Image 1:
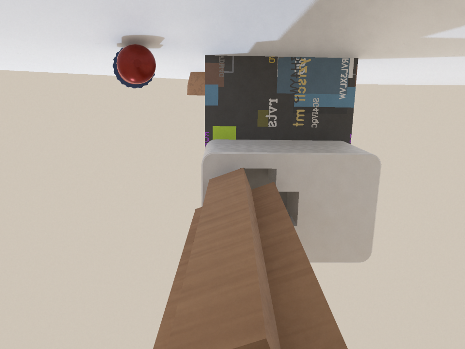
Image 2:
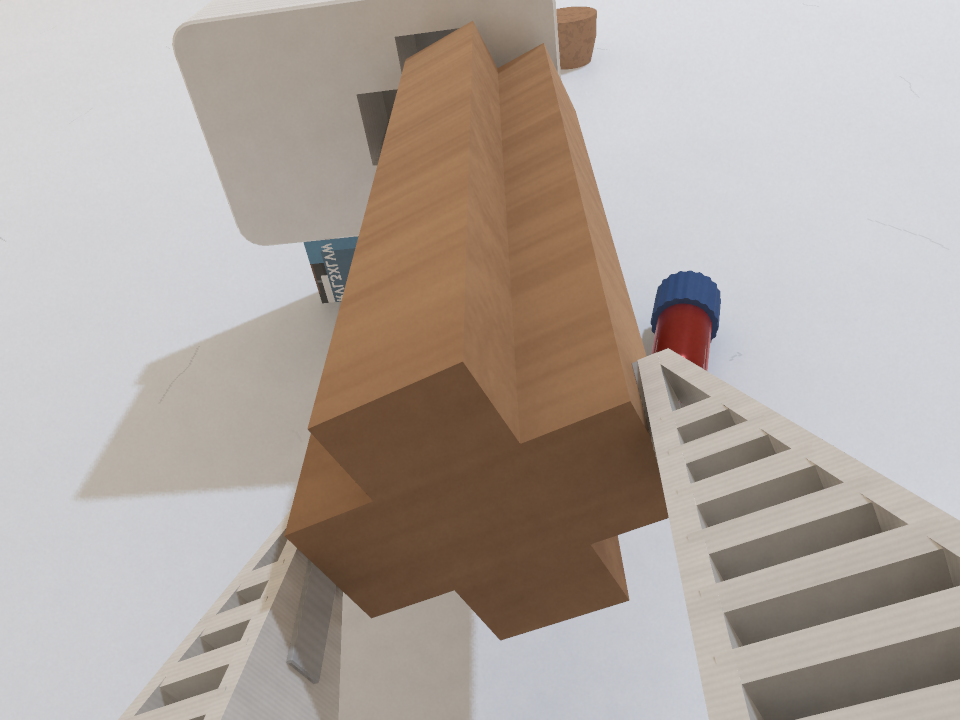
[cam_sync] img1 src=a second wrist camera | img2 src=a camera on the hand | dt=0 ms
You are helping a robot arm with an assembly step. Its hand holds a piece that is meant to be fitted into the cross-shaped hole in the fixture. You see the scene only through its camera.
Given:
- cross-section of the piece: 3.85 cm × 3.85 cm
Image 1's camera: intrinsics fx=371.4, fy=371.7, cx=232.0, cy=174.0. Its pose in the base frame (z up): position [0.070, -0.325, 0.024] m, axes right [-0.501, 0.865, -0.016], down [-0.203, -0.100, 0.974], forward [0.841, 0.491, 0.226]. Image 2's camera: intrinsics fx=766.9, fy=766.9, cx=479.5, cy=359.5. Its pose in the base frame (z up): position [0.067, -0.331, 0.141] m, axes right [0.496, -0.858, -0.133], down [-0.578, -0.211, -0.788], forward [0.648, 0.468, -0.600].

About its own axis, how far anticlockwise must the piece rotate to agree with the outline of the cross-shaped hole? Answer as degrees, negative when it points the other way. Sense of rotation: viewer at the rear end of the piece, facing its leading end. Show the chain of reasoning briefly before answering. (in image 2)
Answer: Across its leading end, its midline runs from (408, 158) to (560, 77)
Matched to the cross-shaped hole, that would run from (397, 130) to (567, 107)
So it's rolled about 21° anticlockwise
Answer: -21
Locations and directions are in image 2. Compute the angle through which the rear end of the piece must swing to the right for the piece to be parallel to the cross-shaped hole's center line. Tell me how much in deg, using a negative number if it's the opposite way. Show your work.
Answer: Leading end at (482, 119)
50 mm back along its center line: (482, 221)
If it were straight, that would be at (473, 223)
The difference has a component of 8.5 px to the right
At about 5.79 px/mm, that's 8.5 / 5.79 = 1.5 mm
Its rear end leans asin(1.5 / 50) = 2° that way, so its leading end points to the left
Answer: -2
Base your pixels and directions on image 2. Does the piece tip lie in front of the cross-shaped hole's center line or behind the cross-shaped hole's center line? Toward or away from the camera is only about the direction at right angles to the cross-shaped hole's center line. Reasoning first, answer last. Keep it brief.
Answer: Image 2: leading end at (482, 119), cross-shaped hole at (448, 120)
Image 1: leading end at (240, 211), cross-shaped hole at (257, 208)
Let g be the gap along the axis, d the offset away from image 2's camera, and s the offset to the right in image 2
s ≈ 7.6 mm
In image 2 it looks -1.8 mm out along the axis: 0.35 g + 0.93 d - 0.05 s = -1.8
In image 1 it looks -1.1 mm out along the axis: 0.33 g - 0.79 d - 0.52 s = -1.1
Solving: g = 2.6 mm, d = -2.5 mm
Answer: in front
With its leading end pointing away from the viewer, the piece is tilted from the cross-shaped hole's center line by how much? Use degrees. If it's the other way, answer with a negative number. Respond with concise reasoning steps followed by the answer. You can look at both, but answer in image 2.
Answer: Leading end at (482, 119)
50 mm back along its center line: (482, 221)
If it were straight, that would be at (473, 223)
The difference has a component of 3.0 px toward the viewer
At about 5.22 px/mm, that's 3.0 / 5.22 = 0.6 mm
Its rear end leans asin(0.6 / 50) = 1° that way, so its leading end points away from the viewer
Answer: 1
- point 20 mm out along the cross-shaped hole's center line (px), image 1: (261, 224)
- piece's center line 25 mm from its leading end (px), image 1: (241, 231)
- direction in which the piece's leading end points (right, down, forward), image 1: [0.00, -0.23, 0.97]
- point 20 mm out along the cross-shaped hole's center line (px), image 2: (442, 155)
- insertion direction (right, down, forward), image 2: [0.03, -0.61, 0.79]
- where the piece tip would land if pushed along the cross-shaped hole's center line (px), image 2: (482, 115)
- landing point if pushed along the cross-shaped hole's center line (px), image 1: (240, 209)
